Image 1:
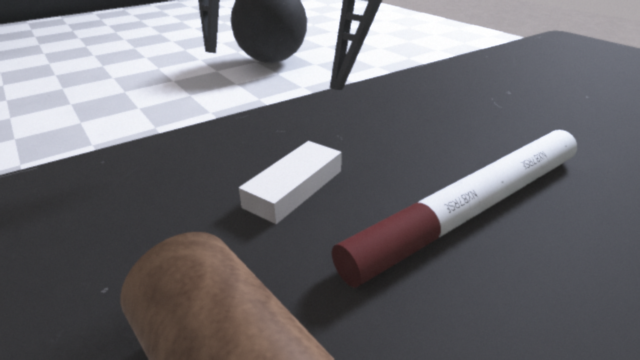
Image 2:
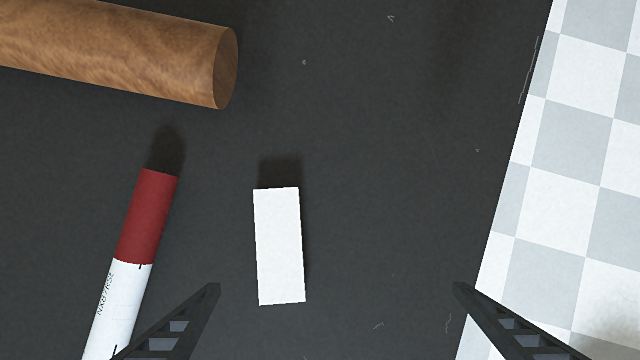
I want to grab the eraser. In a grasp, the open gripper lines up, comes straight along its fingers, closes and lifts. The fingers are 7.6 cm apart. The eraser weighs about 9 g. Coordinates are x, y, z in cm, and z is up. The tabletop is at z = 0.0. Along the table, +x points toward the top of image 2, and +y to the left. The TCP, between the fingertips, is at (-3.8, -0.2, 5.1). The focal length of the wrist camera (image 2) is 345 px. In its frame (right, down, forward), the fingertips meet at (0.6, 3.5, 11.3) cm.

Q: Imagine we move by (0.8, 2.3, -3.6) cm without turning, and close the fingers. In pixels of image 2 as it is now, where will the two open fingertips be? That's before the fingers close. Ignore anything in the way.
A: (187, 249) and (365, 249)

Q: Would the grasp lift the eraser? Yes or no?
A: No
